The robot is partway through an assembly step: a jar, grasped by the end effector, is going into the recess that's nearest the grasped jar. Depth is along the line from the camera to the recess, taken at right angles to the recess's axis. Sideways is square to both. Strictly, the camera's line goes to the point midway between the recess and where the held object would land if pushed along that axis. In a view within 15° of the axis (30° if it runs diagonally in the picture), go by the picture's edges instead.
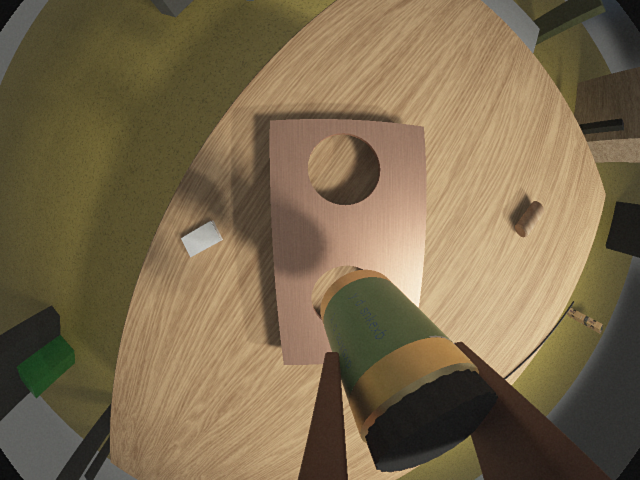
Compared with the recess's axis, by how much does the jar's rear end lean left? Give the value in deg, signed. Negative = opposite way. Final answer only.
-3
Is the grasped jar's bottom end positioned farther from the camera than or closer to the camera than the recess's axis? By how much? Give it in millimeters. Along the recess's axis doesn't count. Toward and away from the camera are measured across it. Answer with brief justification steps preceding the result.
Leading end at x=358, y=304, recess at x=345, y=297
Gap along the axis ≈ 48.1 mm
Pushed straight in, it lands at x=346, y=279
Its miss has a component of 16.5 px closer to the camera
Scale that way ≈ 1.09 px/mm
Offset = 16.5 / 1.09 = 15.1 mm
So: closer, 15.1 mm
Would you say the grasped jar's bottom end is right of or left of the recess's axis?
right
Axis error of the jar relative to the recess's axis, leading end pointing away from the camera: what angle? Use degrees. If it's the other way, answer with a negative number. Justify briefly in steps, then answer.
Leading end at x=358, y=304
50 mm back along its center line: x=390, y=356
If it were straight, that would be at x=381, y=350
The difference has a component of 9.2 px farther from the camera
At about 1.54 px/mm, that's 9.2 / 1.54 = 6.0 mm
Its rear end leans asin(6.0 / 50) = 7° that way, so its leading end points closer to the camera
So: -7
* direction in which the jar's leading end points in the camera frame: [-0.16, -0.26, 0.95]
